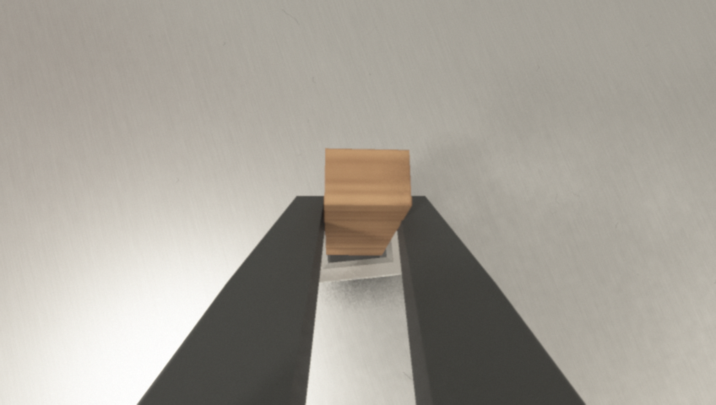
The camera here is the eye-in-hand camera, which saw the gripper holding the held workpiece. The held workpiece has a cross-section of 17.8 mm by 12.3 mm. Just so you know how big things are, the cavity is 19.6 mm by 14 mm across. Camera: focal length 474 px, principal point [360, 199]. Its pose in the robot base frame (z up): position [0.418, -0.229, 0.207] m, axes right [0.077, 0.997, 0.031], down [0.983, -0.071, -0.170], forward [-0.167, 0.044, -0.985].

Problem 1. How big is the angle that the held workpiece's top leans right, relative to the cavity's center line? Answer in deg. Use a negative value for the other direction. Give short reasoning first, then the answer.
Leading end at [353, 236]
50 mm back along its center line: [365, 187]
If it were straight, that would be at [357, 215]
The difference has a component of 7.7 px right
At about 4.53 px/mm, that's 7.7 / 4.53 = 1.7 mm
Its top leans asin(1.7 / 50) = 2° that way, so its leading end points left
Answer: 2

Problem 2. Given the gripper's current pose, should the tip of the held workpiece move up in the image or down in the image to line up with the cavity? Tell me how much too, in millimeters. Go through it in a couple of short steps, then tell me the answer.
Leading end at [353, 236], cavity at [355, 238]
Gap along the axis ≈ 3.1 mm
Pushed straight in, it lands at [353, 237]
Its miss has a component of 1.3 px up in the image
Scale that way ≈ 3.03 px/mm
Offset = 1.3 / 3.03 = 0.4 mm
Answer: down, 0.4 mm

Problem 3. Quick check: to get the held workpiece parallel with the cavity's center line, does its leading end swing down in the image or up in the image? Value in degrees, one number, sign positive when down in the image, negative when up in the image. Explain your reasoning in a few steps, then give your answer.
Leading end at [353, 236]
50 mm back along its center line: [365, 187]
If it were straight, that would be at [357, 215]
The difference has a component of 27.6 px up in the image
At about 4.47 px/mm, that's 27.6 / 4.47 = 6.2 mm
Its top leans asin(6.2 / 50) = 7° that way, so its leading end points down in the image
Answer: -7

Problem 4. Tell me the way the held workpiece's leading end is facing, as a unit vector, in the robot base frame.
[0.12, -0.04, -0.99]

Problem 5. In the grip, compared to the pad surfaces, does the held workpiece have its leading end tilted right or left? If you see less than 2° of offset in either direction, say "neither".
left

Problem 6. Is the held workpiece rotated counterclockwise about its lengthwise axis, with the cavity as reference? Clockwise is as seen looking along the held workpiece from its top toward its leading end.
no

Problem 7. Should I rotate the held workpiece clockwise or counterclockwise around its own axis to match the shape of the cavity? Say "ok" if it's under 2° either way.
counterclockwise

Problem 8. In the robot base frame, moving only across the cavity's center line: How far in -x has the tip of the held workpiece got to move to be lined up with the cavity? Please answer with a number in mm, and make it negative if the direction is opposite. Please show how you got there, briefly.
Move right ≈ 0.6 mm, along [0.08, 1.00, 0.00]
Move down in the image ≈ 0.4 mm, along [1.00, -0.08, 0.00]
x: 0.6 × 0.08 + 0.4 × 1.0 = 0.4 mm
Answer: -0.4

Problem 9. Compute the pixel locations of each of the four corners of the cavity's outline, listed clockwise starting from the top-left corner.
[324, 220], [382, 214], [387, 256], [327, 262]

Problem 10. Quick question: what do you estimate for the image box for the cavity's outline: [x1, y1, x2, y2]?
[324, 214, 387, 262]

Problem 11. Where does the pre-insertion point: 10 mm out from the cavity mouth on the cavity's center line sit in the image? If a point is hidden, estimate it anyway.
[356, 235]

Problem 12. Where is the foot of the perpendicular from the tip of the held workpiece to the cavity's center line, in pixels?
[355, 237]
